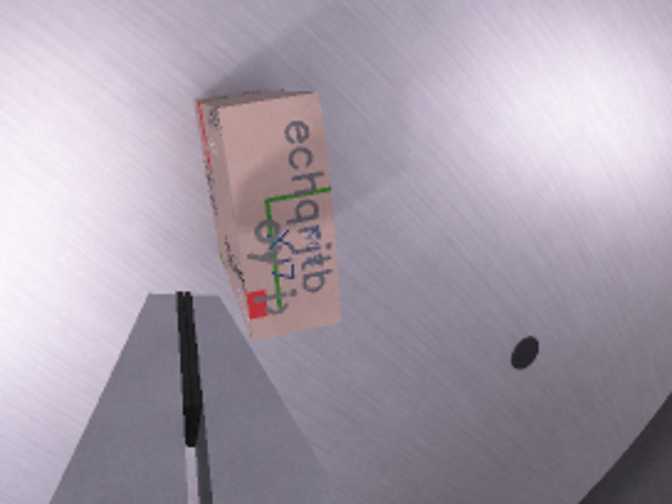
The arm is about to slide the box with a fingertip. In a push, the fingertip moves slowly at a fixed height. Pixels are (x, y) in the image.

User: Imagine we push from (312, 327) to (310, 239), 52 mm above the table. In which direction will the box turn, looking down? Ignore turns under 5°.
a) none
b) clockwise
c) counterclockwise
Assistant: c
